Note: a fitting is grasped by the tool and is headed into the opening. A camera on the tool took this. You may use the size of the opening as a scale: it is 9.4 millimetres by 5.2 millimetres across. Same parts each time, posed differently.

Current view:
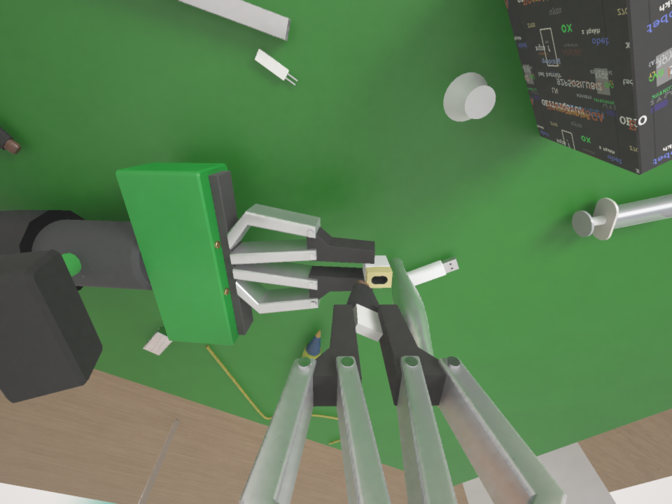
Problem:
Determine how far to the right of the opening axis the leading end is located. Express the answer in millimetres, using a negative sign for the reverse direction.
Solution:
-10.3
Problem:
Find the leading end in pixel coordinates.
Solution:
(362, 283)
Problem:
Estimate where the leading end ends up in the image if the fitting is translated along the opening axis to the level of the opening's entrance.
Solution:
(361, 281)

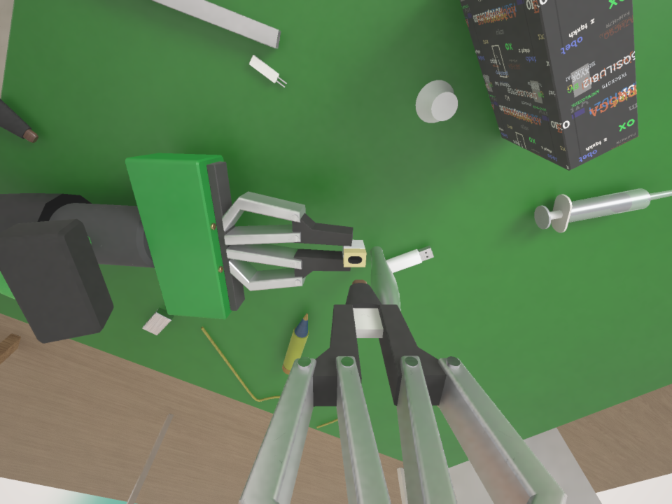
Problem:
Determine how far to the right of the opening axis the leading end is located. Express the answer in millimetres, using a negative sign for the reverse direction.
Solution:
0.0
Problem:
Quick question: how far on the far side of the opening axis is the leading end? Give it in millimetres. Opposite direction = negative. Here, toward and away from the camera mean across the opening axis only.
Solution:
0.0
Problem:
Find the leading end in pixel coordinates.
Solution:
(359, 282)
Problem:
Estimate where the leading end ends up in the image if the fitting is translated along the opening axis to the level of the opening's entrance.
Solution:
(355, 259)
